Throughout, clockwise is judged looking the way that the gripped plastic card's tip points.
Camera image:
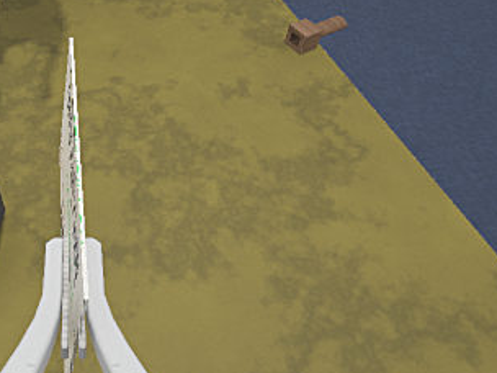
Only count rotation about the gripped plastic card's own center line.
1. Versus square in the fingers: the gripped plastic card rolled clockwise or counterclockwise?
clockwise
